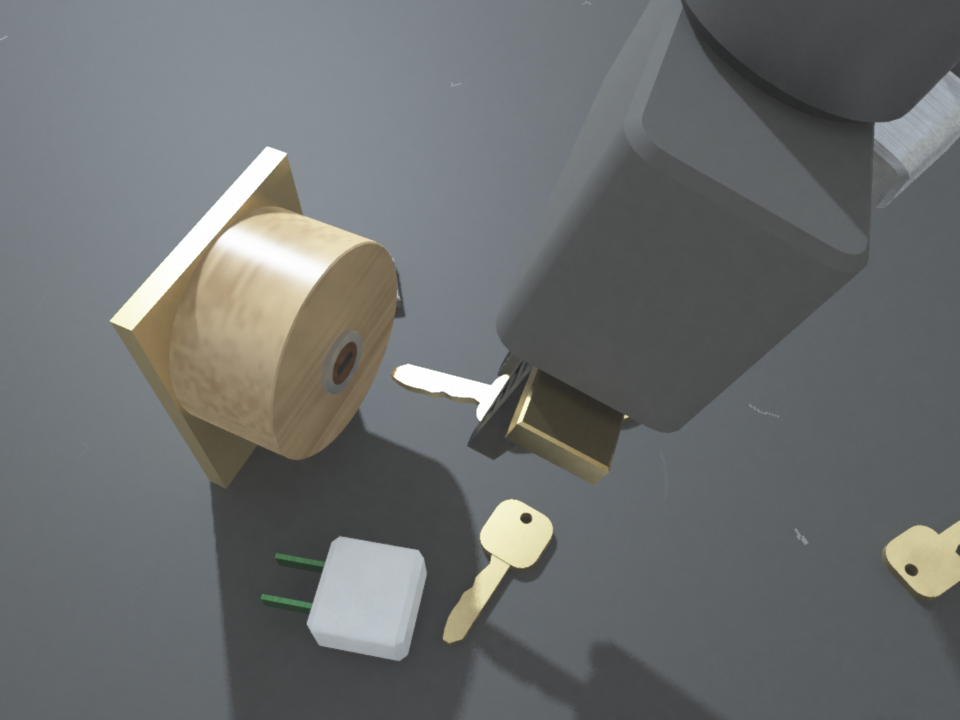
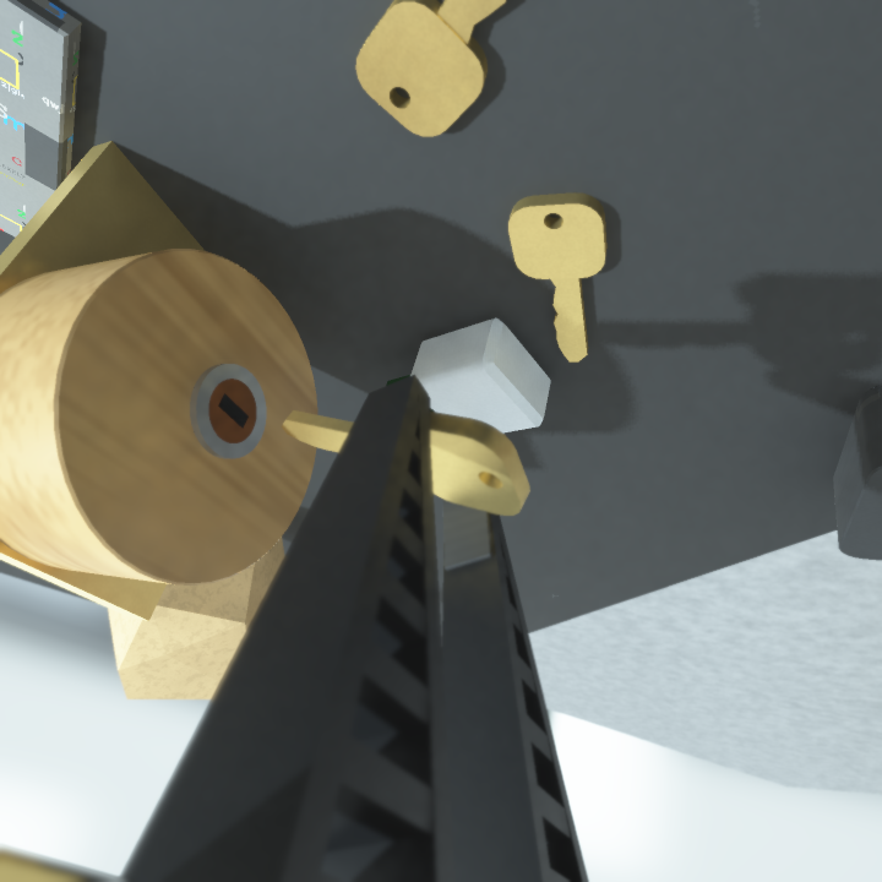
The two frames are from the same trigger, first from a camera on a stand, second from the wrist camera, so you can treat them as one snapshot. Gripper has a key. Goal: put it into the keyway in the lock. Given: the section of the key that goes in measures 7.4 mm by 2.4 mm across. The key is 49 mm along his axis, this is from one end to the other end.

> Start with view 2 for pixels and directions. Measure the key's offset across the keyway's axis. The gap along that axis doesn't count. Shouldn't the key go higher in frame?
Yes

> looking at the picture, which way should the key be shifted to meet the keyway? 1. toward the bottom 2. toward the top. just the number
2

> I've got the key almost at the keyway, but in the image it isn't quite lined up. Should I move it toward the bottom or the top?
top

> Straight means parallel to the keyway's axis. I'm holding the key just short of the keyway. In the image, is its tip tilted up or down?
Up

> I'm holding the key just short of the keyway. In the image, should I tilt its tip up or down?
Down

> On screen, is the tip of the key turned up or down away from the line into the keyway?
up

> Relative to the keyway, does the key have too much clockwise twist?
Yes.

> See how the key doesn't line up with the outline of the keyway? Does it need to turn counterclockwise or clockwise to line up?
counterclockwise

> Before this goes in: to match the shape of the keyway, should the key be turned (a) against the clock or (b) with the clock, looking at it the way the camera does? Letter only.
a

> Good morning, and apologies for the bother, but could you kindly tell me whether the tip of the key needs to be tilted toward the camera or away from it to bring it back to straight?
Toward

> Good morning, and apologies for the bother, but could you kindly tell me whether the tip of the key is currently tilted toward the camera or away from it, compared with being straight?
Away

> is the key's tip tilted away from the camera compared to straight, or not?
yes

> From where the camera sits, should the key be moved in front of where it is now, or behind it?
behind

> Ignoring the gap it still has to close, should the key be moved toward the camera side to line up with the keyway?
No

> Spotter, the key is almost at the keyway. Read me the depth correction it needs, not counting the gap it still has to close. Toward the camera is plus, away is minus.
-2.8 mm
